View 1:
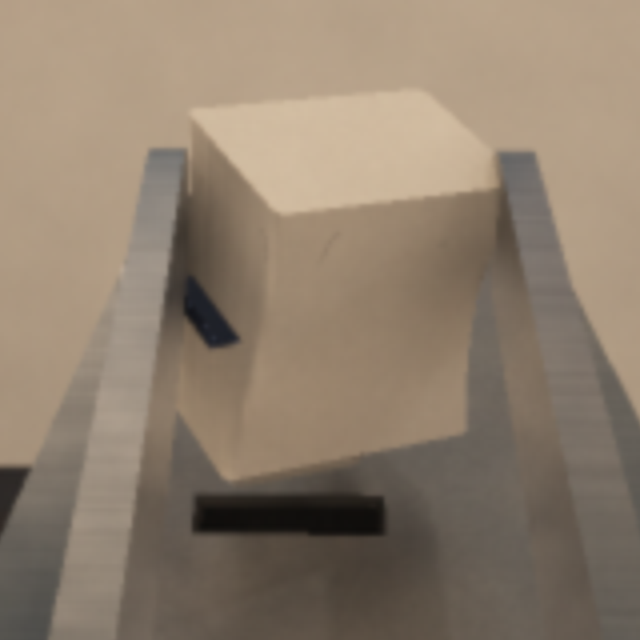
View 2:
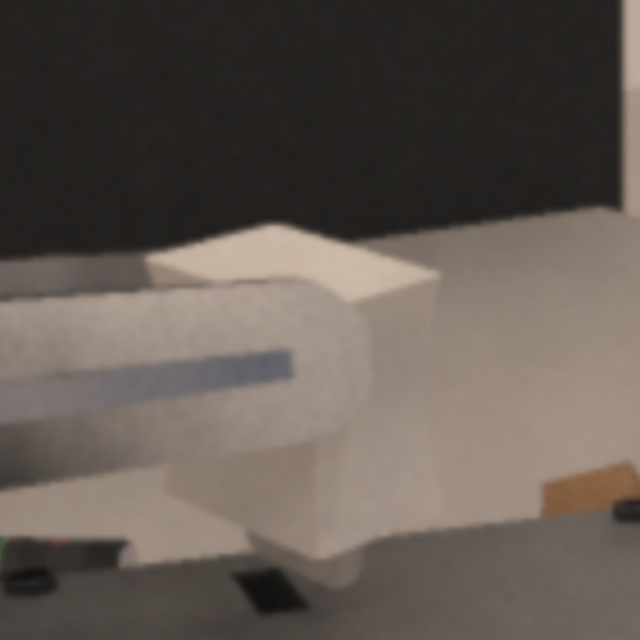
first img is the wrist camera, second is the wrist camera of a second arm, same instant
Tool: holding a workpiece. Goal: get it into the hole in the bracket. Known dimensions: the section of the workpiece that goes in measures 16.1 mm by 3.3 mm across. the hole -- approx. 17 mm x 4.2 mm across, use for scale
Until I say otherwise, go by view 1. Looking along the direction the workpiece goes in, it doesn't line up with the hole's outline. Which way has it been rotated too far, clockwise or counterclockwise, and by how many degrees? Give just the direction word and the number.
counterclockwise 29

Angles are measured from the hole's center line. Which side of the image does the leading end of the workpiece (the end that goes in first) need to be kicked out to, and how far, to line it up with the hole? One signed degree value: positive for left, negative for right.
-10°

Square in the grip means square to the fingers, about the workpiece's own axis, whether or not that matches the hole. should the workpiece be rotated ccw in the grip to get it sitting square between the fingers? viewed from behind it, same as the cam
no

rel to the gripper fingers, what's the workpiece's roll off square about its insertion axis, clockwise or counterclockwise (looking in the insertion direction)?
counterclockwise

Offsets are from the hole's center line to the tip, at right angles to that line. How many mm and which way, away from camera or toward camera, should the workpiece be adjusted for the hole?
4.0 mm toward the camera.

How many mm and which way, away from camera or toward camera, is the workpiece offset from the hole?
4.0 mm away from the camera.
